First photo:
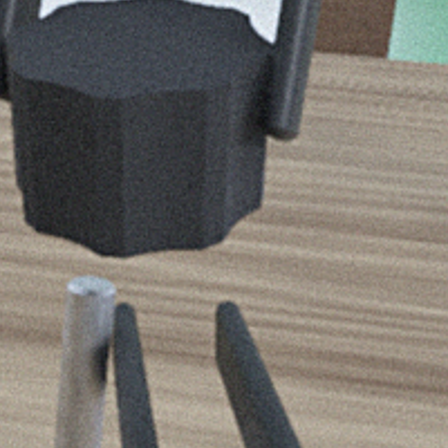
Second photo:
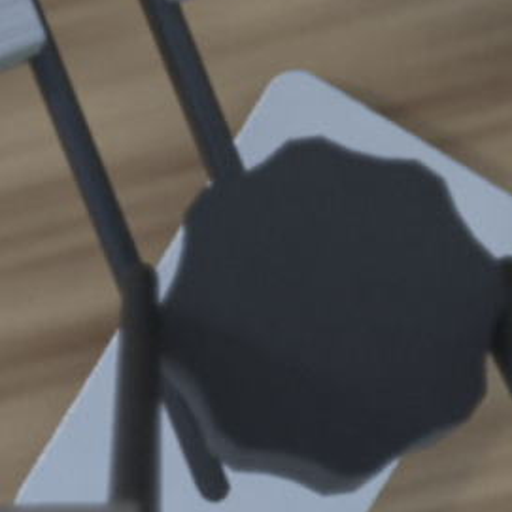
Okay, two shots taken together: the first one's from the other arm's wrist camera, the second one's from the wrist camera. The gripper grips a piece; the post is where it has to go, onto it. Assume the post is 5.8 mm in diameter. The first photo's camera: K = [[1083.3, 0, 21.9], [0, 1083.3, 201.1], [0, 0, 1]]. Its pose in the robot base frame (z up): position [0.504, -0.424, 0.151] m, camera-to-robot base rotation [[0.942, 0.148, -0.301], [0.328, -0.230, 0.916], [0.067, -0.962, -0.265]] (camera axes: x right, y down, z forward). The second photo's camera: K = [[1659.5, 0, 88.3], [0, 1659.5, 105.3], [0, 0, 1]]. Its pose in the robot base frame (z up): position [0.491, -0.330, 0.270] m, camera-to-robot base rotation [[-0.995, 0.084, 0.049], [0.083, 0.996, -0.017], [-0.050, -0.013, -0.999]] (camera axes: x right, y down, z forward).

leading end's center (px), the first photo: (137, 192)
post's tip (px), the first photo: (91, 283)
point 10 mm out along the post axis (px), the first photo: (99, 201)
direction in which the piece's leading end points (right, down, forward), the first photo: [0.06, 0.86, 0.51]
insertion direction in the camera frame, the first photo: [-0.07, 0.96, 0.27]
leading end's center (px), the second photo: (312, 339)
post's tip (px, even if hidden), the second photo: (358, 358)
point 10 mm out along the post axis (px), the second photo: (371, 374)
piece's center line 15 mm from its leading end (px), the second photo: (328, 308)
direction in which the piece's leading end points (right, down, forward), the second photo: [0.04, 0.30, 0.95]
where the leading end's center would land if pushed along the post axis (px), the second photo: (301, 322)
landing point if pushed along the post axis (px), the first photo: (126, 301)

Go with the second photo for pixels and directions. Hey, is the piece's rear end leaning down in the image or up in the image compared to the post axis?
up

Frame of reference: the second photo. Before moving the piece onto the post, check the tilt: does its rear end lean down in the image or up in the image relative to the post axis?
up

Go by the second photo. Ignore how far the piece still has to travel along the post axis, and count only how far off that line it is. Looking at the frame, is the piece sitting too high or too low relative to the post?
Too high

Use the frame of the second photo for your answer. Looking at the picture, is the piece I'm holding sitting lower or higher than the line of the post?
higher

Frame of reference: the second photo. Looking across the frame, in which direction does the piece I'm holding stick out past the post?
To the left.

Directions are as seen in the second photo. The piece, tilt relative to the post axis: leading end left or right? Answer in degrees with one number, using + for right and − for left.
0

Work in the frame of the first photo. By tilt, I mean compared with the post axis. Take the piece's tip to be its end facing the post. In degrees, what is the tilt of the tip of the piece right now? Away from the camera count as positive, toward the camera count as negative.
+16°

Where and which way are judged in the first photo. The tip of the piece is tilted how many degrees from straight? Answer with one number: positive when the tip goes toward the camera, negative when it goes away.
-16°
